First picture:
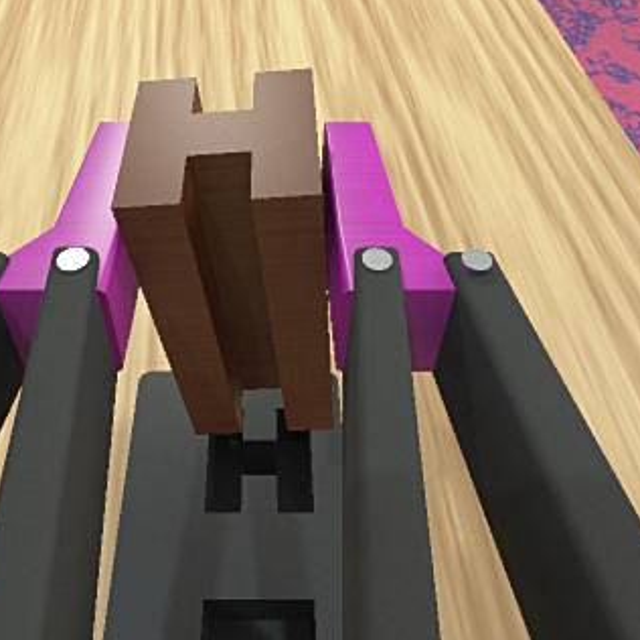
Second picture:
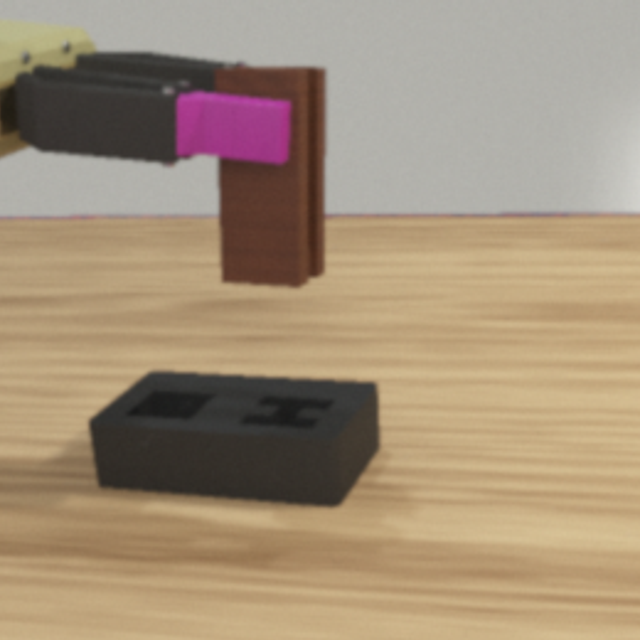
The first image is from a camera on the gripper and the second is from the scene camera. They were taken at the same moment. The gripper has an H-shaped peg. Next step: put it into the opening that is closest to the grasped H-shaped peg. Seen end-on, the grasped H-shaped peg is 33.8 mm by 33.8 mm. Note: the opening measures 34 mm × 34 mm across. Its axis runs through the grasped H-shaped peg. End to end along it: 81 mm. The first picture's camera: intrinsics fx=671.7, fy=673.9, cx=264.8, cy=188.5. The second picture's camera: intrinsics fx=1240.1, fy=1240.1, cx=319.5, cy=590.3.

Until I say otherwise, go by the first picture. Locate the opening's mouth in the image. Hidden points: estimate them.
[259, 457]

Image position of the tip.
[264, 369]

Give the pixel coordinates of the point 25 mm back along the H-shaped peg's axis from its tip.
[254, 314]

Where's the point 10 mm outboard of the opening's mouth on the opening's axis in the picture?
[259, 445]

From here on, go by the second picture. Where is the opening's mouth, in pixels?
[287, 411]

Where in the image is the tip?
[274, 278]

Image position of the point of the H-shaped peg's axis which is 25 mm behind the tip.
[273, 216]

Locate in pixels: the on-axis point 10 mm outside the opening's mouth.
[285, 390]

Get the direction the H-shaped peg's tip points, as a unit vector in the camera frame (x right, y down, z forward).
[0.00, 0.91, 0.42]

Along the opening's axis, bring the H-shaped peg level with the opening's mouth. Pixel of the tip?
[284, 413]

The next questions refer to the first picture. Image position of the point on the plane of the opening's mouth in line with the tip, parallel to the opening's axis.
[264, 459]

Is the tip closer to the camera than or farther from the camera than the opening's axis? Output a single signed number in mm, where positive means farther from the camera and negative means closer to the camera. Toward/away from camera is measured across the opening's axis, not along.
-0.6

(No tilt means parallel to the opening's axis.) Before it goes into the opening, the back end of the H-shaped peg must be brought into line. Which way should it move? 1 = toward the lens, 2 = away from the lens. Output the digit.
1

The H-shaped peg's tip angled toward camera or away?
toward

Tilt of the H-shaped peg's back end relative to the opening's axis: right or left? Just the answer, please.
Left

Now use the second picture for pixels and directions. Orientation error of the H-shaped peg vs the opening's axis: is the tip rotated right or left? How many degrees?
4° left

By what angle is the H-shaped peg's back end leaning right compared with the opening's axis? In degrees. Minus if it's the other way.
4

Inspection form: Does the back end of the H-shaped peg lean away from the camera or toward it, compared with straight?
The back end leans 4° away from the camera.
